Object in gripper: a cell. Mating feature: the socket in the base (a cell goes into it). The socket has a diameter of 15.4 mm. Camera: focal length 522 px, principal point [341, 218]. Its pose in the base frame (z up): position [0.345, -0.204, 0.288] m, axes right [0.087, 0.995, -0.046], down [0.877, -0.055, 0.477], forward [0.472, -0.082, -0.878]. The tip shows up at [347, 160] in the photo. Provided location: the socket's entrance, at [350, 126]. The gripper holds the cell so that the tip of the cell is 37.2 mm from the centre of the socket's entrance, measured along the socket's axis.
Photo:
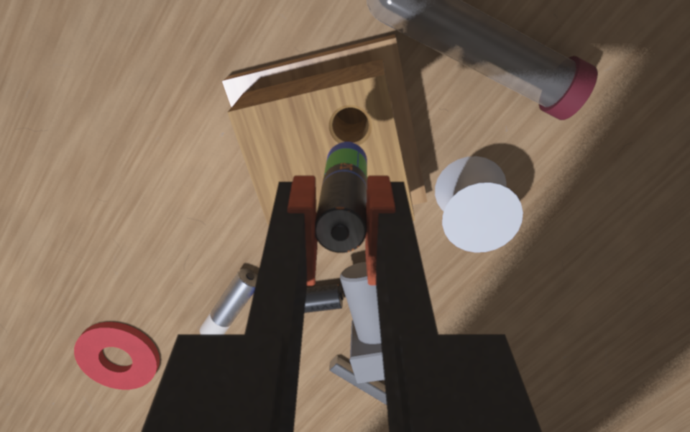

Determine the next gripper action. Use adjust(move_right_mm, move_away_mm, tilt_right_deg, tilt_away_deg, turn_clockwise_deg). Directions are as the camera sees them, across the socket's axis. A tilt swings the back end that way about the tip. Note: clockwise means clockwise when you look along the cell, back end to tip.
adjust(0.0, -0.1, 0, 0, 0)
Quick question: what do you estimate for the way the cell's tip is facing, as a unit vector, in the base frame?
[0.00, 0.00, -1.00]
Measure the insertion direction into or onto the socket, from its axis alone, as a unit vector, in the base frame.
[0.00, 0.00, -1.00]
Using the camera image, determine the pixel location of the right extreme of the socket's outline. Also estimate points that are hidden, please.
[368, 128]
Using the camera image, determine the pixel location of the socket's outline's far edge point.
[348, 143]
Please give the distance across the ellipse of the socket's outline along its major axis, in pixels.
37 px
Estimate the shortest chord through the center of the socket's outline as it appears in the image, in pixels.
35 px
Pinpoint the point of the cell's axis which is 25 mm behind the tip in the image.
[344, 191]
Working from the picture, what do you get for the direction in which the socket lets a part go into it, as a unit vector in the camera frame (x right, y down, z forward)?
[0.05, -0.48, 0.88]
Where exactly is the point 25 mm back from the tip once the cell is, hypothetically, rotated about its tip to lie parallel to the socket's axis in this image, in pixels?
[344, 191]
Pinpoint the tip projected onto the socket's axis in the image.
[347, 160]
